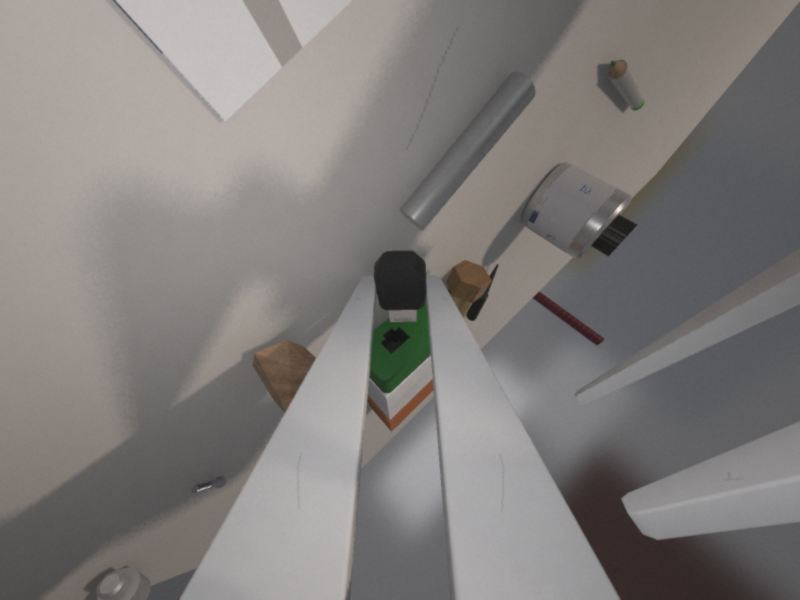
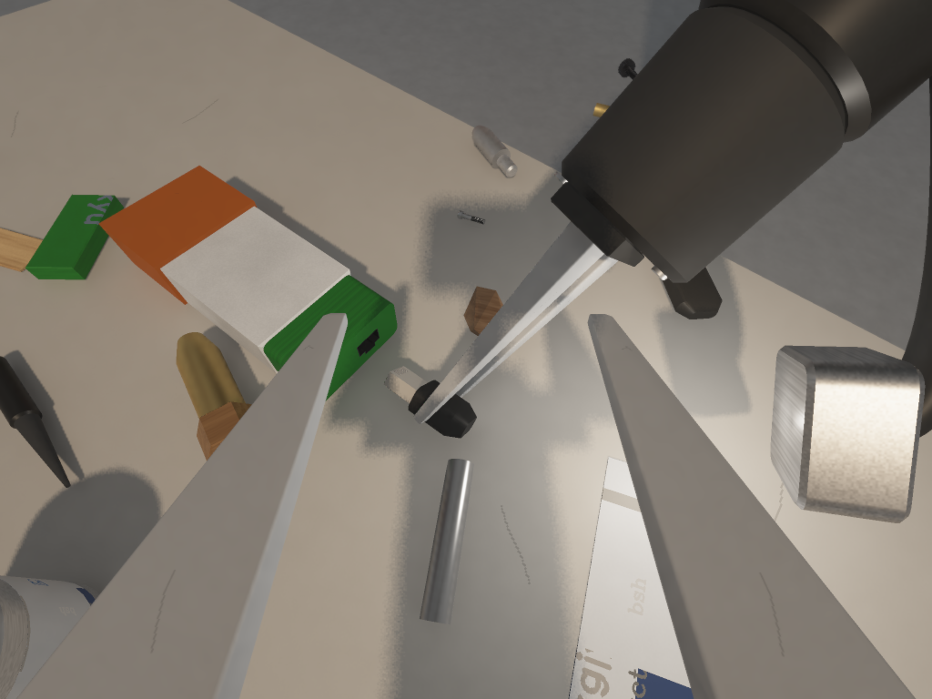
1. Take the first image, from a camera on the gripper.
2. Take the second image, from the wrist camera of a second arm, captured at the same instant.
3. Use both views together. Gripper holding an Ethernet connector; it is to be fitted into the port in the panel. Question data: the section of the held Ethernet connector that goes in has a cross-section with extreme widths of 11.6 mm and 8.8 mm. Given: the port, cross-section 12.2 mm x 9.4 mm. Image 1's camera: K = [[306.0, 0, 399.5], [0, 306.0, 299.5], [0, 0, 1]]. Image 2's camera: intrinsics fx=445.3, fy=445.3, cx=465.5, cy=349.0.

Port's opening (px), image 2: (368, 342)
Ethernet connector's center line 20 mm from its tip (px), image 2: (430, 400)
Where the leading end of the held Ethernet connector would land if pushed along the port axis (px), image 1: (403, 333)
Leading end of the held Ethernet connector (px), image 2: (393, 374)
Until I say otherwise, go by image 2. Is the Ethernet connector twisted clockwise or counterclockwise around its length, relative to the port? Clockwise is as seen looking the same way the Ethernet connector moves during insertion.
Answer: Clockwise
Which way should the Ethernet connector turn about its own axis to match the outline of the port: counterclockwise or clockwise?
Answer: Counterclockwise
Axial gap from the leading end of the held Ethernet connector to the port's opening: 19.5 mm
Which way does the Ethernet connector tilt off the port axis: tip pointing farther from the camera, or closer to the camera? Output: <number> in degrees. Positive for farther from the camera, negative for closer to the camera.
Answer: -2
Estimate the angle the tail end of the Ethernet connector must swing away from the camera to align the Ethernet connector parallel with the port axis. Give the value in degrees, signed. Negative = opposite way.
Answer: -2
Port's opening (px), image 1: (395, 340)
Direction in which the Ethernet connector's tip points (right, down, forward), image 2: [-0.81, -0.53, 0.24]
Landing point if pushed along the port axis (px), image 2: (360, 350)
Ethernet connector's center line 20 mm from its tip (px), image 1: (401, 291)
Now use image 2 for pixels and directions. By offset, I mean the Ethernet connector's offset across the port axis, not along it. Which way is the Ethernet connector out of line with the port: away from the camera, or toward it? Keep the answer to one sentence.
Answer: It is out of line toward the camera.
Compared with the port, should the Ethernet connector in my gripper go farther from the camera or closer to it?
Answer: It should go farther from the camera.
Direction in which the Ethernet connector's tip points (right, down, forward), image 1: [0.05, 0.52, 0.85]
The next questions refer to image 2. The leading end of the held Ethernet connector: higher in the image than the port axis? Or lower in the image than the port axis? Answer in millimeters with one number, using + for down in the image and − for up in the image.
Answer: 4.9
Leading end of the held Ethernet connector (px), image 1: (403, 315)
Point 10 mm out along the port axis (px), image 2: (385, 354)
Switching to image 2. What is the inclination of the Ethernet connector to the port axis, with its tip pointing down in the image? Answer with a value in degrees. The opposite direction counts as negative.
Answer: 1
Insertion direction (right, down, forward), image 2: [-0.80, -0.53, 0.28]
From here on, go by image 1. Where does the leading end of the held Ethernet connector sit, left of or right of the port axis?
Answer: Right
